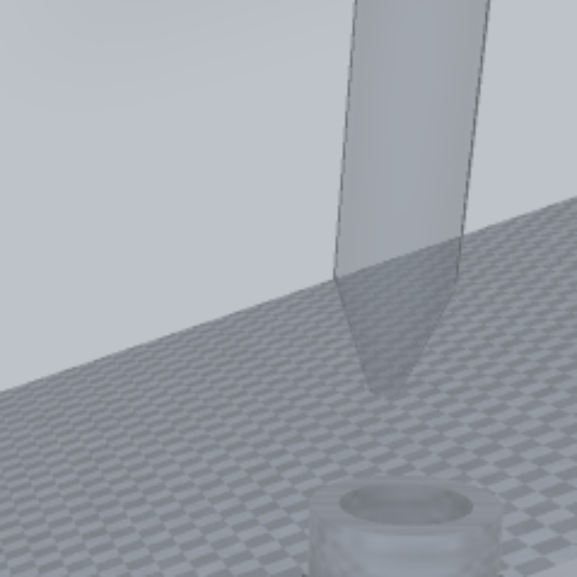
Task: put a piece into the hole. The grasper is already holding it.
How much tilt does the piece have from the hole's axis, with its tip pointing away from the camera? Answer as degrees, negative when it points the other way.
1

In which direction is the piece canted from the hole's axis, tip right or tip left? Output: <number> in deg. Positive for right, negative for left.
-3

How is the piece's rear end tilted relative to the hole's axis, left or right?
Right

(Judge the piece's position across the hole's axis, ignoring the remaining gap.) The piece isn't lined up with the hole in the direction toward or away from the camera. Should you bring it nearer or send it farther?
Farther

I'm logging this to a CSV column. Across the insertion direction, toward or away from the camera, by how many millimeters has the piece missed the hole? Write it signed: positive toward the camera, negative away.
2.7

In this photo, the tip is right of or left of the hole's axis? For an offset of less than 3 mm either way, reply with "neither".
neither

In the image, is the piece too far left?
Yes
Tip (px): (384, 392)
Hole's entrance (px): (405, 503)
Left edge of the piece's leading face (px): (369, 391)
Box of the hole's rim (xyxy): [339, 483, 473, 525]
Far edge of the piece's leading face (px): (384, 388)
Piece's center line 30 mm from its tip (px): (420, 19)
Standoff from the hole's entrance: 11.0 mm
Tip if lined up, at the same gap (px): (411, 386)
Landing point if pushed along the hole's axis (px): (379, 511)
